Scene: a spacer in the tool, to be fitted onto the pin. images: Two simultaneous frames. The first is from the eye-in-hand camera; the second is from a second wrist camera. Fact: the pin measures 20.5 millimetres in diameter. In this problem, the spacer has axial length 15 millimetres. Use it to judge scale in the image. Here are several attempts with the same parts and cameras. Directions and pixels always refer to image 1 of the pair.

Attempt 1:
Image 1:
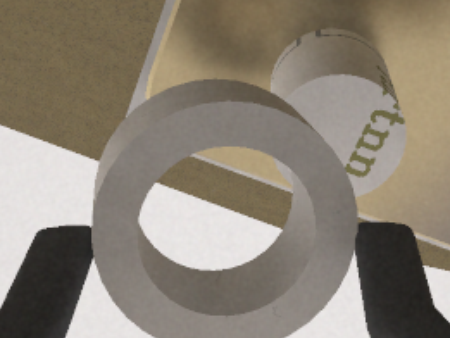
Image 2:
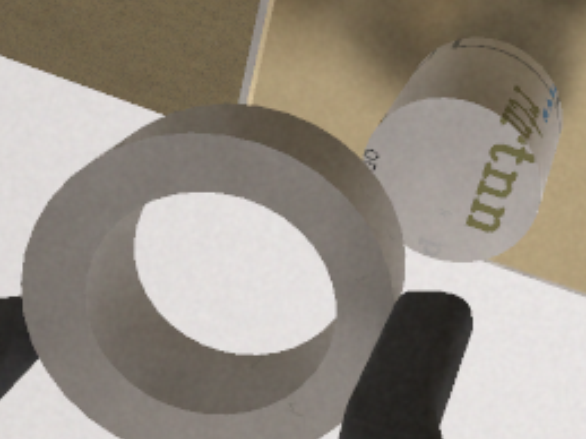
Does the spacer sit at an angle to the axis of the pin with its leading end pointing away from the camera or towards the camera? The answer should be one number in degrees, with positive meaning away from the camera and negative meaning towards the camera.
10
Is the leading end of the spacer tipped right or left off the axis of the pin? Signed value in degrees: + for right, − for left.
-10
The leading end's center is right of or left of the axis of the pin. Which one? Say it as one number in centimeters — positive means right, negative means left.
-1.75

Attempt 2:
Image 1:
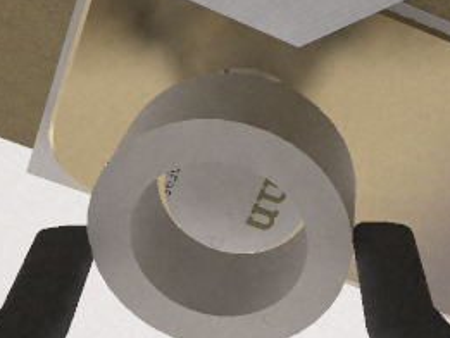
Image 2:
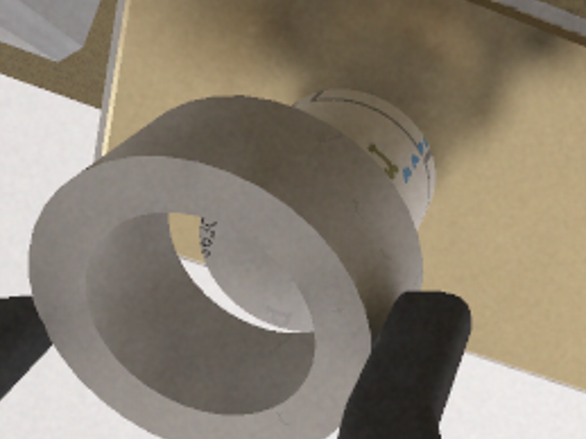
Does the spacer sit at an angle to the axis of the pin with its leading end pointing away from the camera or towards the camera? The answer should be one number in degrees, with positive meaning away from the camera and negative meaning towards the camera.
-1
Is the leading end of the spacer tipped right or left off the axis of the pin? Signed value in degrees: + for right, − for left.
6
